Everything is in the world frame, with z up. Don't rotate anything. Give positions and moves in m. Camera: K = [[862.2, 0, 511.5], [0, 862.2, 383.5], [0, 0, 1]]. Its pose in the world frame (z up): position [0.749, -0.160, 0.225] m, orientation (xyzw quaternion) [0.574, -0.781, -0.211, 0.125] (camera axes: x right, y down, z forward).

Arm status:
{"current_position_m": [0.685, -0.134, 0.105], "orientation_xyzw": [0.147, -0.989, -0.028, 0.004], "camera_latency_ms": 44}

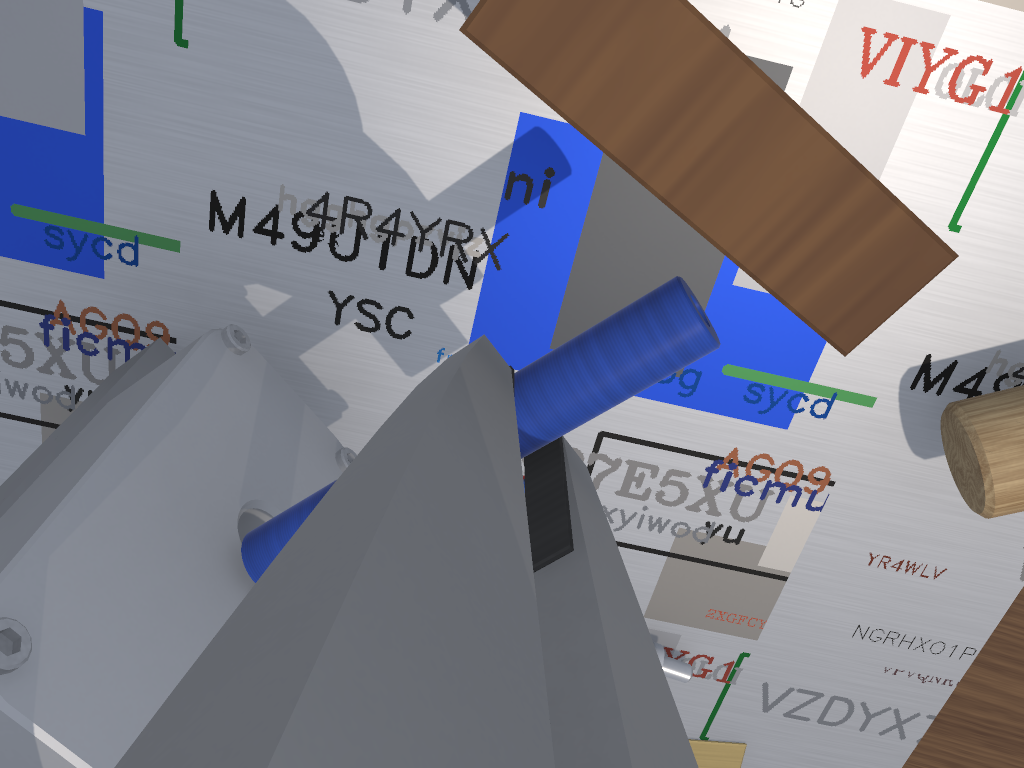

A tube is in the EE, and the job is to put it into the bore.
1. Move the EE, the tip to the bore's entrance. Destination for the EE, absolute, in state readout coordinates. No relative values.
[0.684, -0.131, 0.096]
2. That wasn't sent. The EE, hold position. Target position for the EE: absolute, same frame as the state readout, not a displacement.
[0.685, -0.134, 0.105]
